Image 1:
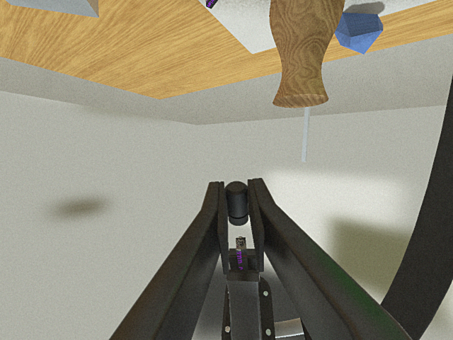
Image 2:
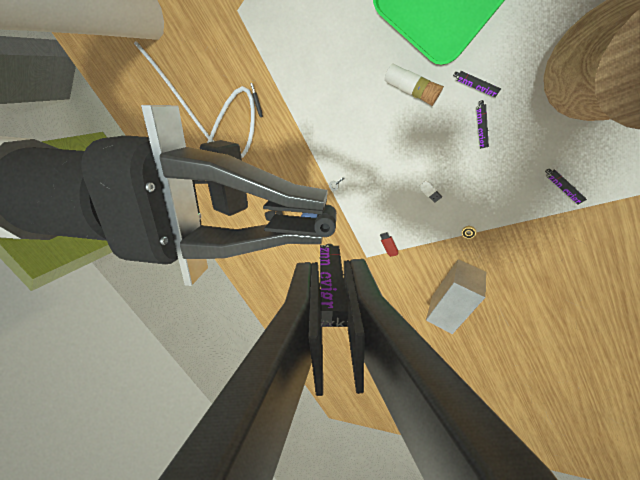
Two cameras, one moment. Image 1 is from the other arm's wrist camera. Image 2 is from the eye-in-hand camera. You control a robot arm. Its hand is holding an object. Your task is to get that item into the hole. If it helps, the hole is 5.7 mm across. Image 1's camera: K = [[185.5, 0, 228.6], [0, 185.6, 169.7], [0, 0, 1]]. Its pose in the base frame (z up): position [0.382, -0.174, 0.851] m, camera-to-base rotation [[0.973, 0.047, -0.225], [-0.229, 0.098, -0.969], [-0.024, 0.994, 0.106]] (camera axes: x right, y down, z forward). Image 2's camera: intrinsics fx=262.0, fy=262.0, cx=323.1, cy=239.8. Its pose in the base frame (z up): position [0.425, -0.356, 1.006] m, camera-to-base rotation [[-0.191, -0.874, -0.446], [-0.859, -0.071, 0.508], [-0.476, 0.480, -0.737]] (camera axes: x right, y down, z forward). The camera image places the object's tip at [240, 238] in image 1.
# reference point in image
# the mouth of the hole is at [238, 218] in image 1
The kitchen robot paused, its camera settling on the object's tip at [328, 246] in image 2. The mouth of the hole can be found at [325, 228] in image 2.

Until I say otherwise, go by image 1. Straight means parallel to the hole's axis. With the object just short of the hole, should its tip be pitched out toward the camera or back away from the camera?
Back away from the camera
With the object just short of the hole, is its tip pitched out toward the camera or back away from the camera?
Out toward the camera
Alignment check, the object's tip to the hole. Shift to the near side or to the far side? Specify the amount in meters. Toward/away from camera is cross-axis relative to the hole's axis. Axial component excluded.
near side, 0.0034 m
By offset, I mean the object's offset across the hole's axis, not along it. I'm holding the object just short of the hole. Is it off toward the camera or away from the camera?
It's off away from the camera.
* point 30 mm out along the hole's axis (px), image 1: [241, 250]
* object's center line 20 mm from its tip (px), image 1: [242, 255]
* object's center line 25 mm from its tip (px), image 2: [331, 275]
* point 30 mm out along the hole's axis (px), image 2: [320, 254]
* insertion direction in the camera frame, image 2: [0.07, -0.46, 0.89]
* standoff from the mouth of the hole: 0.0223 m
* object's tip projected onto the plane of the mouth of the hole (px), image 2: [330, 228]
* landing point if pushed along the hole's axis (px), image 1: [238, 214]
